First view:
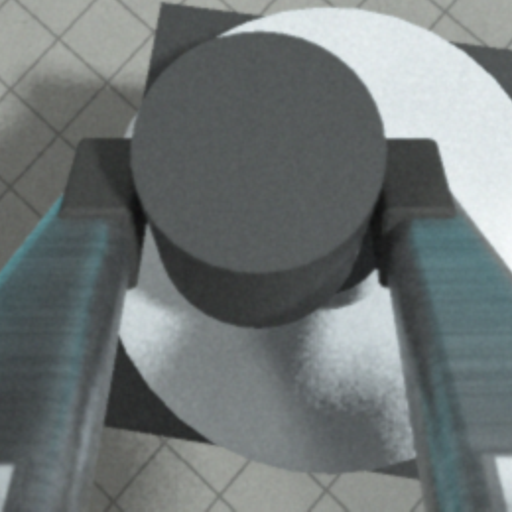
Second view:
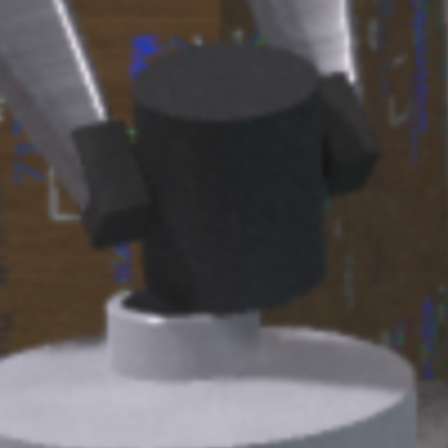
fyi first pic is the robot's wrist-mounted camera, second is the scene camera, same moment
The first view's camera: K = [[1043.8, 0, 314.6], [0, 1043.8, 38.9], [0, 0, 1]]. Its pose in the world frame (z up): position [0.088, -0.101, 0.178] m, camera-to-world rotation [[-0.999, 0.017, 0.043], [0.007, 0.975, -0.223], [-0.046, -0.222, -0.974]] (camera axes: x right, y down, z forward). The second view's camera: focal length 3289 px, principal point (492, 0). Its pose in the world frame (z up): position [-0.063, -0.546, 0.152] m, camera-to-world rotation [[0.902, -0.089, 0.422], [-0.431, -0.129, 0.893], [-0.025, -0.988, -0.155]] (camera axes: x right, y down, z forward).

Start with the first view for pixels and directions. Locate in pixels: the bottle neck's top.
(323, 225)
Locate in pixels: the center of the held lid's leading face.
(259, 224)
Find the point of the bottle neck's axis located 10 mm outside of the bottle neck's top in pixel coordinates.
(320, 221)
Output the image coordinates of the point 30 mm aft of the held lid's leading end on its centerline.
(259, 146)
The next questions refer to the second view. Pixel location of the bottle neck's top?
(182, 299)
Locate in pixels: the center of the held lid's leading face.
(235, 270)
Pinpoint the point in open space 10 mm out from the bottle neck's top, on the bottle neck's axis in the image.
(179, 232)
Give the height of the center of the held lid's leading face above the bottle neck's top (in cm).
0.32 cm
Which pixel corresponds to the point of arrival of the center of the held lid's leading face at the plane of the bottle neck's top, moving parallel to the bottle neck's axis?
(236, 292)
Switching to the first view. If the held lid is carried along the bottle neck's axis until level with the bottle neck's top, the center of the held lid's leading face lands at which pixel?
(261, 225)
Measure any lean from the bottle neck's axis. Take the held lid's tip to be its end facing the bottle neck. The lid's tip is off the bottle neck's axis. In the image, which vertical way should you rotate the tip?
Up
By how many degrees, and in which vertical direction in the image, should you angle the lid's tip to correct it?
13° up
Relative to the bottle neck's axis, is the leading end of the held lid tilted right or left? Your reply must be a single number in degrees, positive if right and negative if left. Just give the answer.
-5
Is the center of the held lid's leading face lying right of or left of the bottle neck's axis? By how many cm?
Left, 0.83 cm
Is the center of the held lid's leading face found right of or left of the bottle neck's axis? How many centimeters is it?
Left, 0.83 cm
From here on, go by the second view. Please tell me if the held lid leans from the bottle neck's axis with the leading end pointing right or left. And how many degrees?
Right, 1 deg
